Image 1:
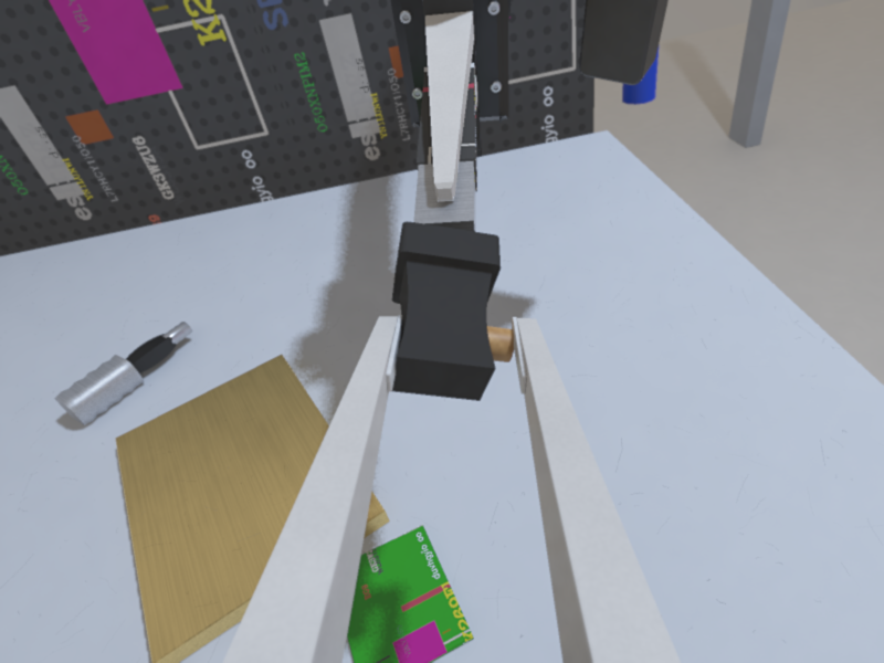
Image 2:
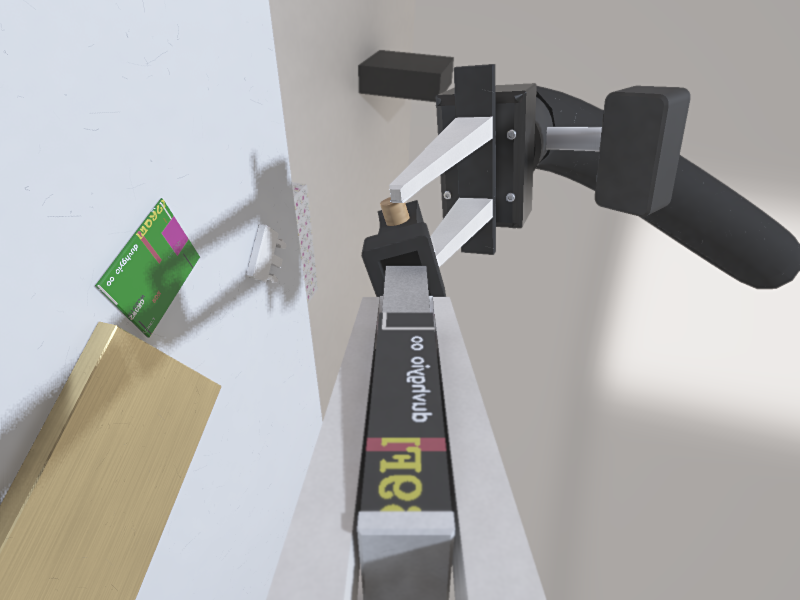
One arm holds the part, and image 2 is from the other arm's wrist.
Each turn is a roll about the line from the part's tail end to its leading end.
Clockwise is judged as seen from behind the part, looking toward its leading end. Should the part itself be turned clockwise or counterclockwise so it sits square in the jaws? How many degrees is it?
Counterclockwise, 11°
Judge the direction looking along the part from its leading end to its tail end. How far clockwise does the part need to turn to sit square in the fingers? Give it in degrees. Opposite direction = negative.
11
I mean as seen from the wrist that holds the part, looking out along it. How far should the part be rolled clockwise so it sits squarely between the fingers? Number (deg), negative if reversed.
-11
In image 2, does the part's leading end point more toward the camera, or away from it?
Toward
